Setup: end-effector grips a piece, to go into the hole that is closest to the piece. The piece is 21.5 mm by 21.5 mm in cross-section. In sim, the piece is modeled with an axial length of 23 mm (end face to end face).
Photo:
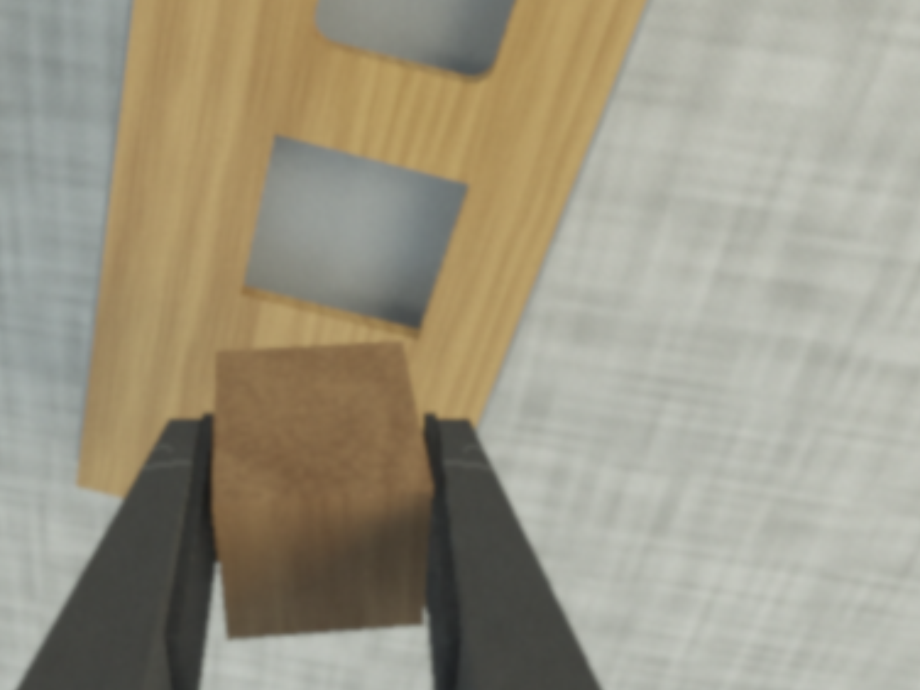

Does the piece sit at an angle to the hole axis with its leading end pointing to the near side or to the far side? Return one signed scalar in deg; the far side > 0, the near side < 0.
-1

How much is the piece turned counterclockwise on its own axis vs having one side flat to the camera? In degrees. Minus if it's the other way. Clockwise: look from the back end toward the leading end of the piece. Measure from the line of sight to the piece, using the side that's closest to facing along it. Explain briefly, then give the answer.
Across its leading end, its midline runs from [221, 419] to [399, 408]
Square to the camera, that would run from [222, 422] to [399, 405]
So it's rolled about 3° clockwise
Answer: -3

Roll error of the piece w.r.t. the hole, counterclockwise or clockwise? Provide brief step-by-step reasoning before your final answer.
Across its leading end, its midline runs from [221, 419] to [399, 408]
Matched to the hole, that would run from [222, 404] to [397, 422]
So it's rolled about 13° counterclockwise
Answer: Counterclockwise

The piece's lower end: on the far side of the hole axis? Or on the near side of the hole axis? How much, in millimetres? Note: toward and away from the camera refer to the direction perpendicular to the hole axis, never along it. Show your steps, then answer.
Leading end at [311, 413], hole at [349, 242]
Gap along the axis ≈ 37.2 mm
Pushed straight in, it lands at [346, 249]
Its miss has a component of 8.1 px to the far side
Scale that way ≈ 5.61 px/mm
Offset = 8.1 / 5.61 = 1.4 mm
Answer: 1.4 mm to the far side

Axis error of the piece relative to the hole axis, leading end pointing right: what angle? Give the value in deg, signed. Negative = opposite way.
-12

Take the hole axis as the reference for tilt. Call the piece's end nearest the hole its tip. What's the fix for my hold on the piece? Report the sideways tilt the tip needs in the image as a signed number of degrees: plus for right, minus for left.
12°

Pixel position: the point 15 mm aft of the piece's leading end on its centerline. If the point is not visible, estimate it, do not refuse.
[319, 510]

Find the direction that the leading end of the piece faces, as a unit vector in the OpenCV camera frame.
[-0.09, -0.57, 0.82]

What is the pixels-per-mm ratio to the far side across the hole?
5.6

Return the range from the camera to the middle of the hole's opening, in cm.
15.7 cm

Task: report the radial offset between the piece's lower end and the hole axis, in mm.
1.5
